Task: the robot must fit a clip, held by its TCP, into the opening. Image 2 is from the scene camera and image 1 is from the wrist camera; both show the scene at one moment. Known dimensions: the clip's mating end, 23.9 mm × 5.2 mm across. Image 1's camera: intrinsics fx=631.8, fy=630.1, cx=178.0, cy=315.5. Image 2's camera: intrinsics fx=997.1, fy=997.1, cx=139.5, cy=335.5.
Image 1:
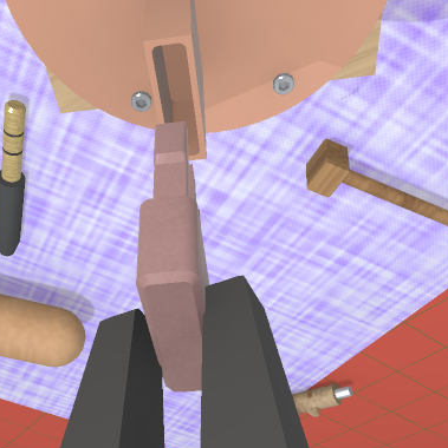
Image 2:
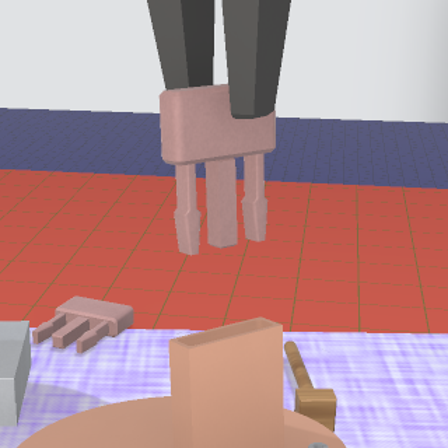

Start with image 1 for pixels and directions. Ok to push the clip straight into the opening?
Yes. It's lined up and straight, so push it straight in.
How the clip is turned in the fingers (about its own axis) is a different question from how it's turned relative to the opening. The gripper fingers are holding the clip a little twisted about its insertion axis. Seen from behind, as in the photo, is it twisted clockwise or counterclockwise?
Clockwise
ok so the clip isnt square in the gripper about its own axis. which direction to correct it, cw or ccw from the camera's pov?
ccw
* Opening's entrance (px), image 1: [177, 104]
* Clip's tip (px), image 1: [179, 174]
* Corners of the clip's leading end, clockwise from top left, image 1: [154, 124], [186, 120], [200, 217], [173, 220]
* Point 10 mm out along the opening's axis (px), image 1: [177, 135]
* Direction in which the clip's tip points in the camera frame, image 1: [0.00, -0.79, 0.62]
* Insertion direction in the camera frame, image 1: [0.00, -0.79, 0.62]
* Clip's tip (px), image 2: [222, 245]
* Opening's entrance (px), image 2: [226, 332]
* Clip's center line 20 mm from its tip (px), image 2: [220, 160]
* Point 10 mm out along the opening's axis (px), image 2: [225, 292]
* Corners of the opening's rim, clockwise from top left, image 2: [175, 339], [259, 318], [275, 324], [190, 346]
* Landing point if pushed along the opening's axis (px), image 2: [225, 331]
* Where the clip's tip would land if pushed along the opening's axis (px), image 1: [179, 104]
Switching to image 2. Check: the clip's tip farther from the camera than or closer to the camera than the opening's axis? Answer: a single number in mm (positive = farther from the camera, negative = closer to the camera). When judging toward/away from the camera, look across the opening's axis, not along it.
0.3
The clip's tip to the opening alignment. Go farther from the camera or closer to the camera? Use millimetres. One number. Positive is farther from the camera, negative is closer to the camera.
-0.3
